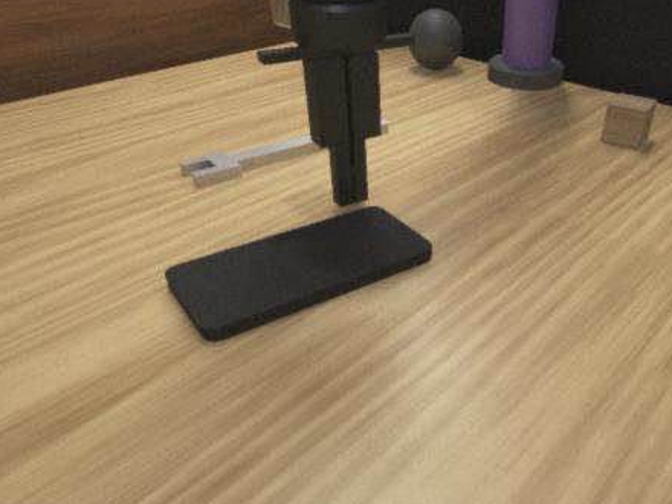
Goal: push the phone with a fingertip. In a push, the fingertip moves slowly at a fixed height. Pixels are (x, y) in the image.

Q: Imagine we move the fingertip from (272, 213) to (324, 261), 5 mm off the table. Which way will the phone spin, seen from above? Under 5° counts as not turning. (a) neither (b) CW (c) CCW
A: b
